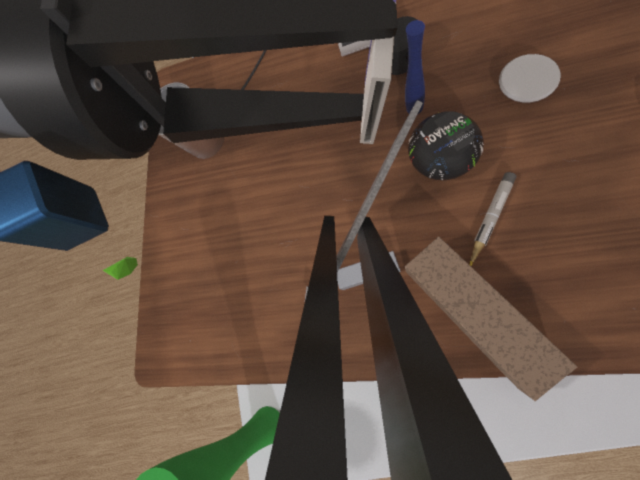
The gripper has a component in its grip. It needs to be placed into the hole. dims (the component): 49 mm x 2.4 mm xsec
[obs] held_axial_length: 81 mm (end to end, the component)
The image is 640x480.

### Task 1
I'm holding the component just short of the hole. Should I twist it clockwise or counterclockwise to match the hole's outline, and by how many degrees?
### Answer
Counterclockwise, 2 degrees.
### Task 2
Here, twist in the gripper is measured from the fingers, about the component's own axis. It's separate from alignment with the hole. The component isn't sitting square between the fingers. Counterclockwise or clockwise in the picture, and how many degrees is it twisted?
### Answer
Counterclockwise, 2°
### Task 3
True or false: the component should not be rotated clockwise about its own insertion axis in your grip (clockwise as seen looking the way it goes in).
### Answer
False
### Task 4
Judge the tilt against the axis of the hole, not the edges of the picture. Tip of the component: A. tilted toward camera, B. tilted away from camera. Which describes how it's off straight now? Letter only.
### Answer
A
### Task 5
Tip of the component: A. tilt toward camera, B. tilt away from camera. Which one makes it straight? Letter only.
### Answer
B
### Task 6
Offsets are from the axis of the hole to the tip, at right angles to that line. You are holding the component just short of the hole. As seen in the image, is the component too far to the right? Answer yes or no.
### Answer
Yes
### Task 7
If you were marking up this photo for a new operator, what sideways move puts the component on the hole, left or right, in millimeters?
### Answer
Left, 15.3 mm
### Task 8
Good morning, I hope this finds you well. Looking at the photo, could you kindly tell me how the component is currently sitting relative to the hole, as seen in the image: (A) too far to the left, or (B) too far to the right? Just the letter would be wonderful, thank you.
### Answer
B
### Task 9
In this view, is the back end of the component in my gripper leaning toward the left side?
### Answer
Yes
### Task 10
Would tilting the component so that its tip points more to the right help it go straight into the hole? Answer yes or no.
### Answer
no
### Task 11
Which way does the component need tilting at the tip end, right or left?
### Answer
Left
